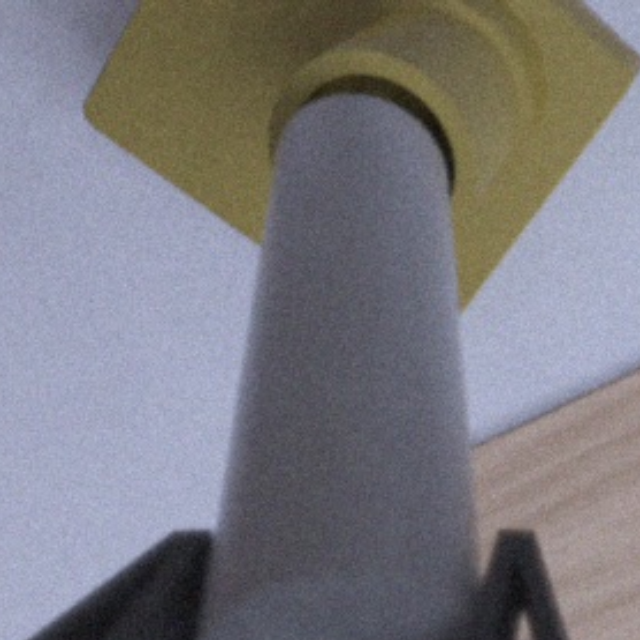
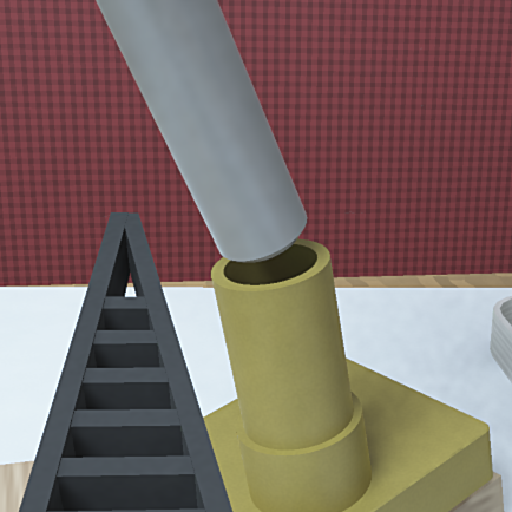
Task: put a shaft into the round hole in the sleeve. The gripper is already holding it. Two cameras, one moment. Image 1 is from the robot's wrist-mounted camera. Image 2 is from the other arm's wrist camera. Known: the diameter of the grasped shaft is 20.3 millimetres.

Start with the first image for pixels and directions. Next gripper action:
Swing the shaft's back end 11 deg left and 10 deg up in the image, pivoting on its leading end. Then push it straight in.
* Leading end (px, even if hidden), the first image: [362, 171]
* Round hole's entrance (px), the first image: [373, 160]
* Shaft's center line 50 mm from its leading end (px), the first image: [356, 377]
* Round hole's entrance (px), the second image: [270, 263]
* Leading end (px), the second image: [266, 239]
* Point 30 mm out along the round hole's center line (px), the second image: [246, 132]
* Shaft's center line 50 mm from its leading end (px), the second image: [169, 26]
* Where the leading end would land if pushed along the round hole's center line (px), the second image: [270, 263]
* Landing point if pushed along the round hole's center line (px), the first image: [373, 160]
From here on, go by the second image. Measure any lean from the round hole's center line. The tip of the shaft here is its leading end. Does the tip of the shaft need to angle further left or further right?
Further left
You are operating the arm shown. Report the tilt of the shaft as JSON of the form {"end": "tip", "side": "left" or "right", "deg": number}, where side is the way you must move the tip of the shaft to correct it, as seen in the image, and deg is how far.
{"end": "tip", "side": "left", "deg": 12}
